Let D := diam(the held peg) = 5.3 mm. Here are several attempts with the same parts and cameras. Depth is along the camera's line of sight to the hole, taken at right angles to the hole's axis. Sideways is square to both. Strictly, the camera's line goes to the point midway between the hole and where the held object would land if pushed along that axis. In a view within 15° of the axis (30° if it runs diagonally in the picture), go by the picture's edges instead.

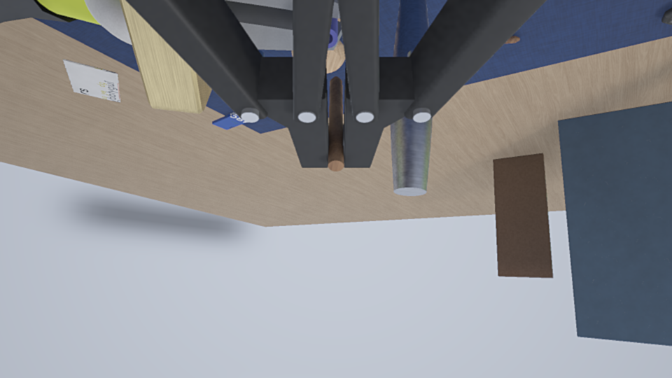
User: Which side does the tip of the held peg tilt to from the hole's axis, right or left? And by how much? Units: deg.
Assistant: 0.0°
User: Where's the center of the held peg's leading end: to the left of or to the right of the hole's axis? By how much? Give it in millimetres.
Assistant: 4 mm right
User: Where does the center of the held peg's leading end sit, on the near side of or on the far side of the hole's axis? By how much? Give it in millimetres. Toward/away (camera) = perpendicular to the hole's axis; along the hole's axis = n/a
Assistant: 2 mm to the far side
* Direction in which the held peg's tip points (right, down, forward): [0.00, -0.77, 0.64]

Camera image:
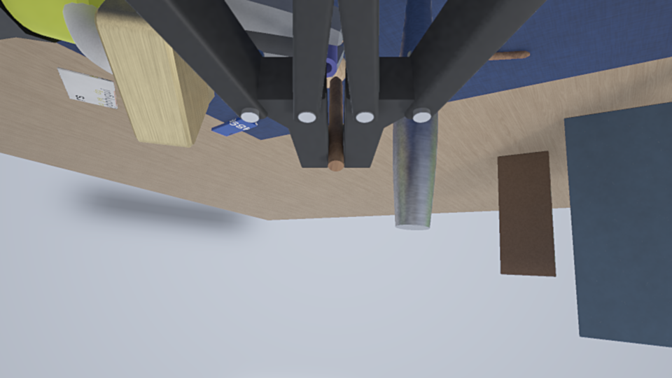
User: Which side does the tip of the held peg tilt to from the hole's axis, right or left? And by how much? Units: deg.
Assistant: 0.7° left
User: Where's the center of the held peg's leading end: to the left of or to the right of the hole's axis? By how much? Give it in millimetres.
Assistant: 4 mm right
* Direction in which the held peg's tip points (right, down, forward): [0.00, -0.77, 0.64]

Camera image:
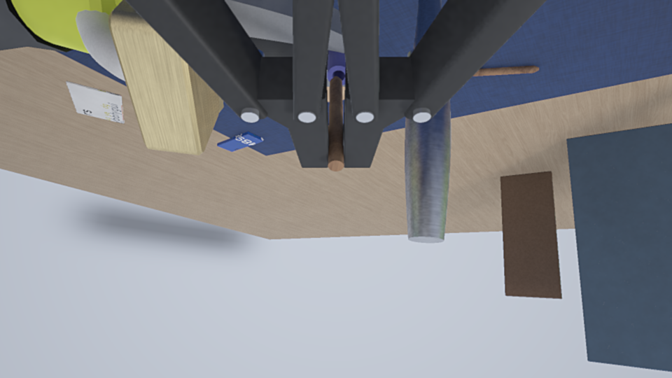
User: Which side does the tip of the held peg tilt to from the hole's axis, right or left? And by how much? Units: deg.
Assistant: 1.2° left
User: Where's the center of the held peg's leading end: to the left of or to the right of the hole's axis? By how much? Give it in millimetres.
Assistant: 1 mm left
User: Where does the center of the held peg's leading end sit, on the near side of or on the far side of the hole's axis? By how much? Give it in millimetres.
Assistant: 1 mm to the near side
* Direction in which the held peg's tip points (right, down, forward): [0.00, -0.77, 0.64]

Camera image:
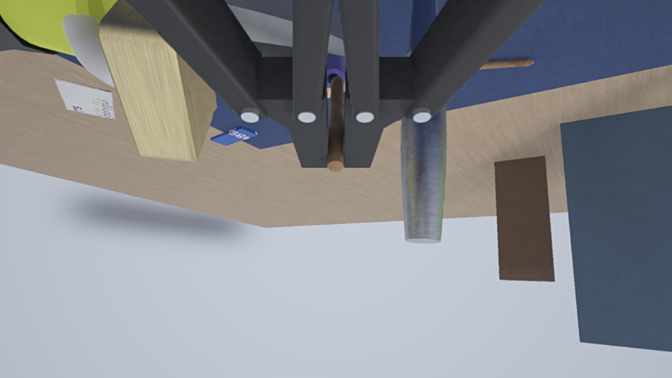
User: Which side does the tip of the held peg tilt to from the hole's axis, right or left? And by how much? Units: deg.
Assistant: 0.9° right
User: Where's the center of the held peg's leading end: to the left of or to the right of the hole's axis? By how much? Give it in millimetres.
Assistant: 2 mm right
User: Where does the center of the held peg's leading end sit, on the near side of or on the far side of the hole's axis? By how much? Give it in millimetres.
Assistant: 1 mm to the near side
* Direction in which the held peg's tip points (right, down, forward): [0.02, -0.77, 0.64]

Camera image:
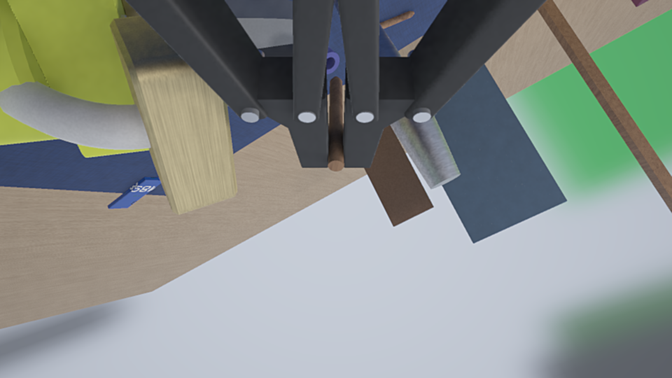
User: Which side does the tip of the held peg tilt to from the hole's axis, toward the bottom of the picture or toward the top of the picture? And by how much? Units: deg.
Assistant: 24.2° up
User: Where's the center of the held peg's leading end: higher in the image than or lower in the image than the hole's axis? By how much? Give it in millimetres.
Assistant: 3 mm lower
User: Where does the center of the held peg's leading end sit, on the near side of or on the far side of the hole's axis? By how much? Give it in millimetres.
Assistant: 3 mm to the far side
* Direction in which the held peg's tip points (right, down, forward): [0.00, -0.77, 0.64]

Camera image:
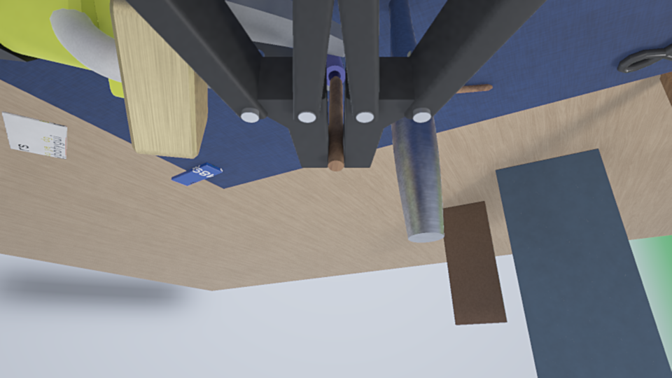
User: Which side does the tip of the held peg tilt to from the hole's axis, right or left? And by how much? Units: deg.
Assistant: 8.8° right
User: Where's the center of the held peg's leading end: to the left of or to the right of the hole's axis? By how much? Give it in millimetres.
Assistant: 0 mm
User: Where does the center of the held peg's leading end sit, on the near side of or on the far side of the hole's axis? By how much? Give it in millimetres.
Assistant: 1 mm to the near side
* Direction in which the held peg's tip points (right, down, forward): [0.00, -0.77, 0.64]

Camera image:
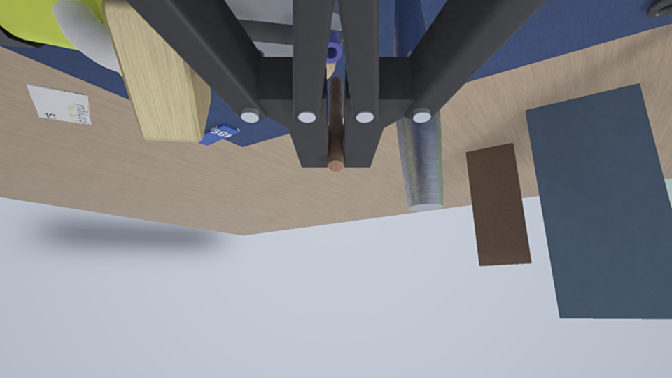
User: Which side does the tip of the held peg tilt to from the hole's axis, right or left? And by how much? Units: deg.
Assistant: 5.5° right
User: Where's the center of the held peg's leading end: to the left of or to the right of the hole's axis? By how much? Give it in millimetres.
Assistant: 0 mm
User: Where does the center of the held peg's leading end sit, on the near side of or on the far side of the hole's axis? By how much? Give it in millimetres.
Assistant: 5 mm to the far side
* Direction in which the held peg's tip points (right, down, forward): [0.00, -0.77, 0.64]

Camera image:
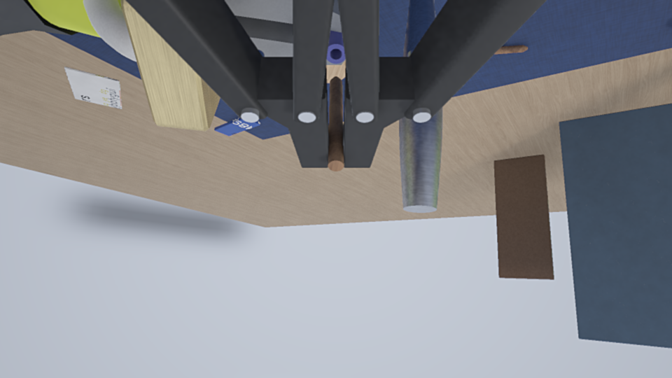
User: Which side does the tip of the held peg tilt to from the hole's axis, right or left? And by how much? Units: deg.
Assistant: 0.0°
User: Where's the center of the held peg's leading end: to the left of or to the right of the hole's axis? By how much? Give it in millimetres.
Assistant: 0 mm
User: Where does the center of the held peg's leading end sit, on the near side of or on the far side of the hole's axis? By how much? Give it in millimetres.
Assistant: 0 mm
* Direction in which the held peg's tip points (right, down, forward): [0.00, -0.77, 0.64]
